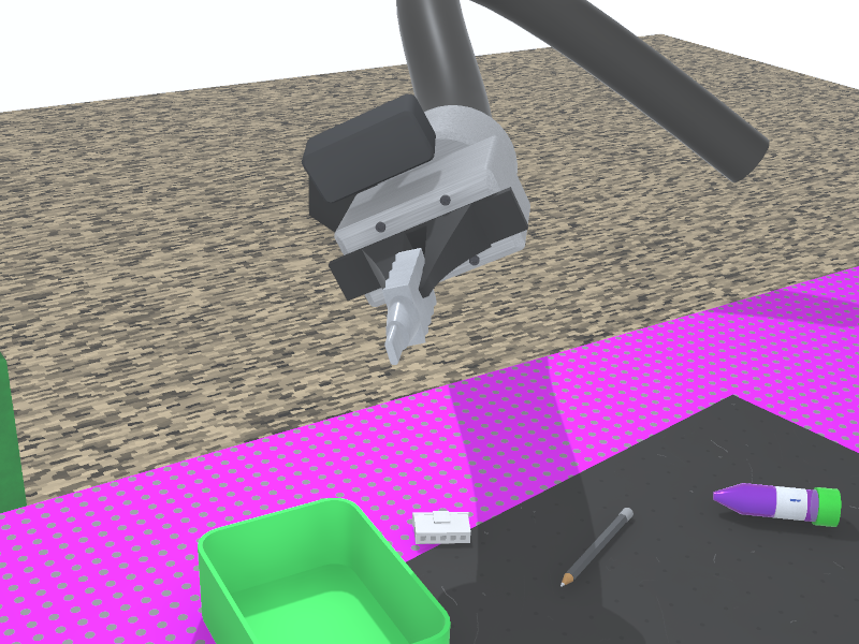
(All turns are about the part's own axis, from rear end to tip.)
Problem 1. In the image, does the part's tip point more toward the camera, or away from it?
Toward

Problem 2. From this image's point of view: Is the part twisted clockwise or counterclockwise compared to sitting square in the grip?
Clockwise
